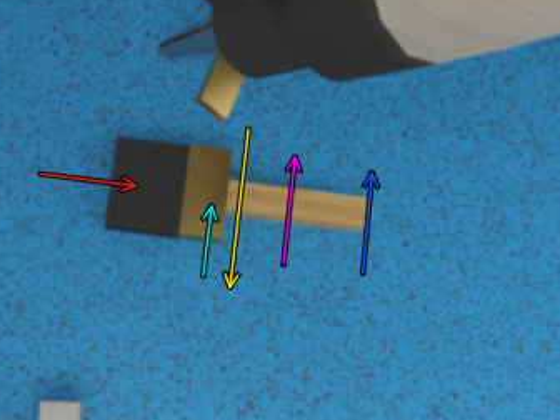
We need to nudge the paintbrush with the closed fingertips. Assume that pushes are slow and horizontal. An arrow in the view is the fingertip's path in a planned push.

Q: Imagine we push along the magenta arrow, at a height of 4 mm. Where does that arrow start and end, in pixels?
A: From (283, 265) to (295, 157)

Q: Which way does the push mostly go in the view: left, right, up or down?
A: up

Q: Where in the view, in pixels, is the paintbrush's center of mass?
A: (212, 195)

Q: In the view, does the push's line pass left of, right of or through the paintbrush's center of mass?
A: Right of it

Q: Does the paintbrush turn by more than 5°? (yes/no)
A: yes
